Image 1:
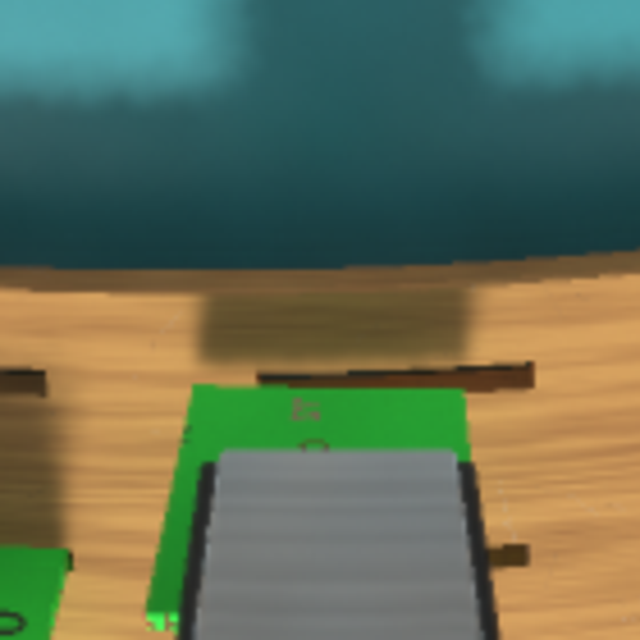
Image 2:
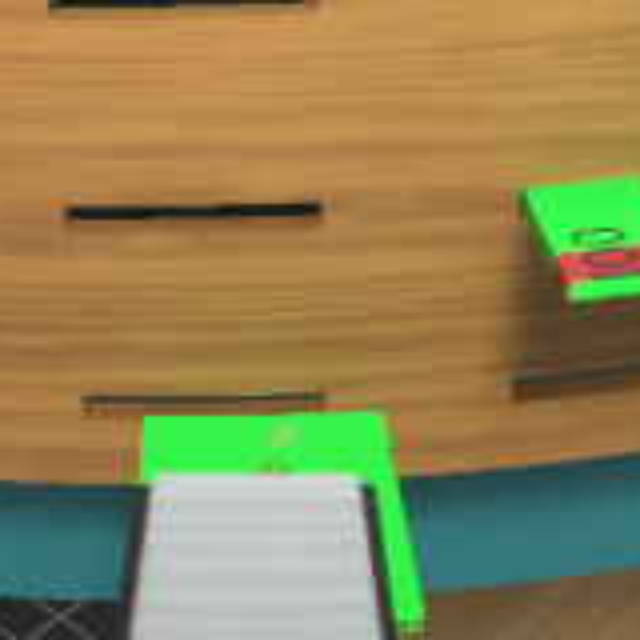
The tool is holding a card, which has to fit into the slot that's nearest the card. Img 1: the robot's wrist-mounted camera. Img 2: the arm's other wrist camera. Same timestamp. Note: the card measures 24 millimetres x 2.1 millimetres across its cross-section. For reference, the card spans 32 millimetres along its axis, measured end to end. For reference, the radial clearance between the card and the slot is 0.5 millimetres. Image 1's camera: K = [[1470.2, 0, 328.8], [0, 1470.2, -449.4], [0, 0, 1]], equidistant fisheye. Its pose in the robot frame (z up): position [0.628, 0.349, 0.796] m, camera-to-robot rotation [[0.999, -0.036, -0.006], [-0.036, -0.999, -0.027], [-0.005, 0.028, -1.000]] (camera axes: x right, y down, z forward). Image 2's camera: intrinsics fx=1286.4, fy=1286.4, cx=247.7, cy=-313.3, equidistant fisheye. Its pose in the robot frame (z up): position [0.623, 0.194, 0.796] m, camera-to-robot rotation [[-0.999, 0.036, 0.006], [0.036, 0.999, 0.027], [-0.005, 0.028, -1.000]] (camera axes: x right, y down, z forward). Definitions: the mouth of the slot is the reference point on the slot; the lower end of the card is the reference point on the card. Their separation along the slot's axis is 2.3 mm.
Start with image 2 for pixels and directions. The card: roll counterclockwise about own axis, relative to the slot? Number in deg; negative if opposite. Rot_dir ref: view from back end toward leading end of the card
-2
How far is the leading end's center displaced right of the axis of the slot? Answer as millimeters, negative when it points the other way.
6.1
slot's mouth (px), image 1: [396, 383]
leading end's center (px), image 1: [328, 396]
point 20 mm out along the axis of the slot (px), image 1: [405, 516]
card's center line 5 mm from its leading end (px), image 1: [326, 426]
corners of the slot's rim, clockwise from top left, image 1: [256, 373], [534, 361], [534, 389], [258, 400]
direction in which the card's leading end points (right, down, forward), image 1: [0.03, -0.02, 1.00]
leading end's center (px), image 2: [263, 422]
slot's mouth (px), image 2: [204, 408]
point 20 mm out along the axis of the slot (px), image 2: [196, 524]
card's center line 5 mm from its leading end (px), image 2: [265, 450]
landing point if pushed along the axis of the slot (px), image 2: [263, 410]
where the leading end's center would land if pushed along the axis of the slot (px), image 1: [328, 382]
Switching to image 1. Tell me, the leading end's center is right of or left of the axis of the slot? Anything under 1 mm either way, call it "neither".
left
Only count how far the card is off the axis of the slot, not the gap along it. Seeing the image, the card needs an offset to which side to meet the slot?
The right
